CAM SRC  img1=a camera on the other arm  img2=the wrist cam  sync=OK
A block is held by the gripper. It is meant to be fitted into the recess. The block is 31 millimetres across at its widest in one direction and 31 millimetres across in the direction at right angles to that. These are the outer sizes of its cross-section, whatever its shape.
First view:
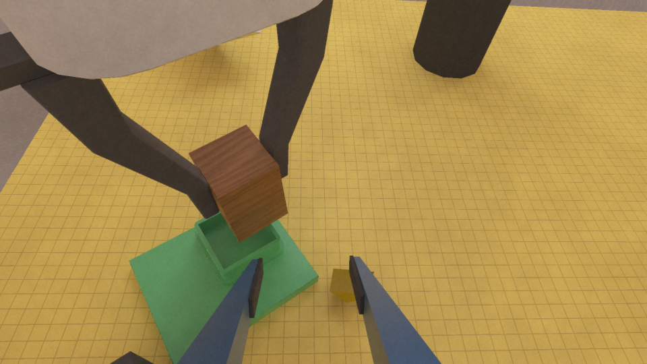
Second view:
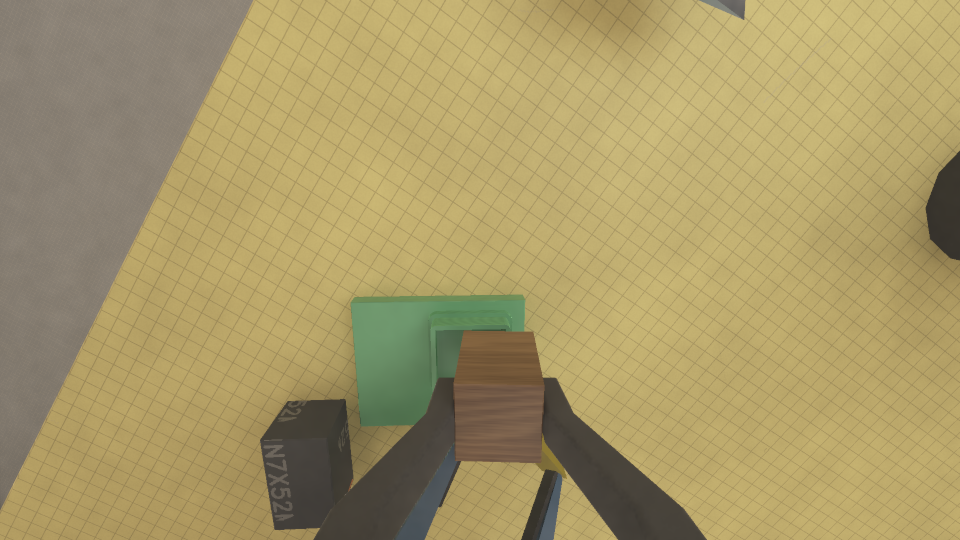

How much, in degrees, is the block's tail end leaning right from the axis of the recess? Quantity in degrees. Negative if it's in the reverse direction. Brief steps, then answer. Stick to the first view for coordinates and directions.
Tip at (250, 208)
30 mm back along its center line: (240, 179)
If it were straight, that would be at (244, 177)
The difference has a component of 4.9 px left
At about 2.02 px/mm, that's 4.9 / 2.02 = 2.4 mm
Its tail end leans asin(2.4 / 30) = 5° that way, so its tip points right
Answer: -5
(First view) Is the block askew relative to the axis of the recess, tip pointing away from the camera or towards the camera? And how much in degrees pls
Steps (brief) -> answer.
If it were straight, the block would be seen about 32° from end-on
It's seen about 31° from end-on
Its tail end leans 32 - 31 = 1° towards the camera, so its tip points away from the camera
Answer: 1° away
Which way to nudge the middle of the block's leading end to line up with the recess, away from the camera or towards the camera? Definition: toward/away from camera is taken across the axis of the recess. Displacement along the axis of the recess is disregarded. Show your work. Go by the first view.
The first view: tip at (250, 208), recess at (237, 231)
The second view: tip at (498, 362), recess at (470, 362)
Let g be the gap along the axis, d the offset away from the first view's camera, and s the offset to the right in the first view
s ≈ 10.5 mm
In the first view it looks 10.5 mm out along the axis: 0.49 g + 0.87 d - 0.04 s = 10.5
In the second view it looks 0.9 mm out along the axis: 0.45 g - 0.84 d + 0.29 s = 0.9
Solving: g = 9.1 mm, d = 7.4 mm
Answer: towards
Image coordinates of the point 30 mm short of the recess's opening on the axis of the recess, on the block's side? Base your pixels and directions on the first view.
(229, 203)
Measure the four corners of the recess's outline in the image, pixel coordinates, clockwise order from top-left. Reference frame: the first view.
(198, 224), (248, 198), (276, 238), (223, 269)
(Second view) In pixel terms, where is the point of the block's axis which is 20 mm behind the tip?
(498, 384)
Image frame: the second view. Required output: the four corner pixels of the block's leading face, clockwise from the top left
(464, 331), (532, 332), (530, 392), (465, 391)
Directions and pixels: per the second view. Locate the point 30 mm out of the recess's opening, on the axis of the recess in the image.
(472, 395)
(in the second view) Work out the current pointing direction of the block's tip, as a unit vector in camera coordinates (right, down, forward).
[0.04, -0.25, 0.97]
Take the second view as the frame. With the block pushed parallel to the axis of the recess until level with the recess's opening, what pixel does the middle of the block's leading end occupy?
(496, 353)
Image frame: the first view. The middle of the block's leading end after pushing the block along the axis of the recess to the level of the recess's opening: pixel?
(252, 216)
